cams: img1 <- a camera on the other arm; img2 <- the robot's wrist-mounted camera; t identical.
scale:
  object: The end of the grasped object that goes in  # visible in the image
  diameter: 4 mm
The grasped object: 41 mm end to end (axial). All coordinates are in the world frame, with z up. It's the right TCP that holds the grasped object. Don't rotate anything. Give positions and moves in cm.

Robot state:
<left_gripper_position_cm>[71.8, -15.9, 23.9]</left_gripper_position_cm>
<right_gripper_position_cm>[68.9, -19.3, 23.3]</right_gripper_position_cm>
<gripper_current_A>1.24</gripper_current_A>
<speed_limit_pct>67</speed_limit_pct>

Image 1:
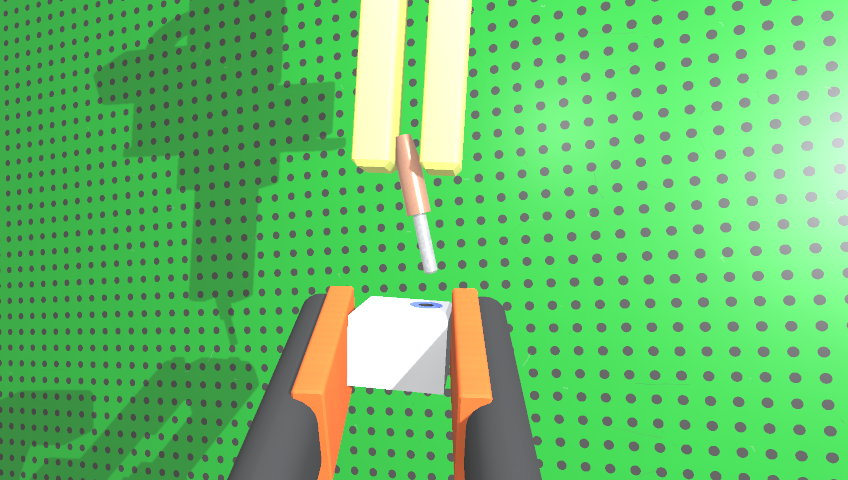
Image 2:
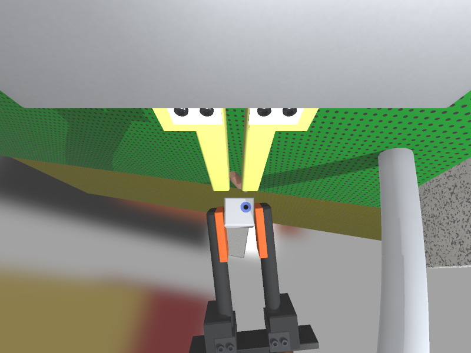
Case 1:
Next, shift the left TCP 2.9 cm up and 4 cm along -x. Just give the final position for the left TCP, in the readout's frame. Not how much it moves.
[67.8, -15.9, 26.8]
